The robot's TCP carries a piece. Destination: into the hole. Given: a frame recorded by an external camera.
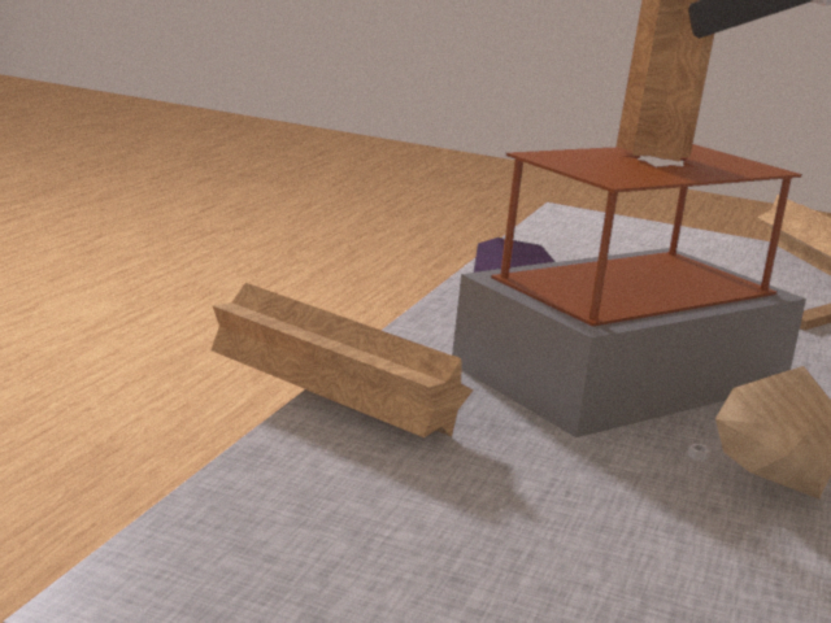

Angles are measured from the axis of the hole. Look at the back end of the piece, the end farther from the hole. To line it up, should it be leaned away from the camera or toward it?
Toward it
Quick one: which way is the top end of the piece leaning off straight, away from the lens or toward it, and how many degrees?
Away from the lens, 2°
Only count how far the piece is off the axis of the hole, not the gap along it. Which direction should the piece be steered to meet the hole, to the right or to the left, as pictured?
It should be steered to the right.
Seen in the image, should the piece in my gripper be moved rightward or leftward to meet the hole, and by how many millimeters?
Rightward, 4.6 mm
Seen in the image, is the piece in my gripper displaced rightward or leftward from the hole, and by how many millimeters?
Leftward, 4.6 mm
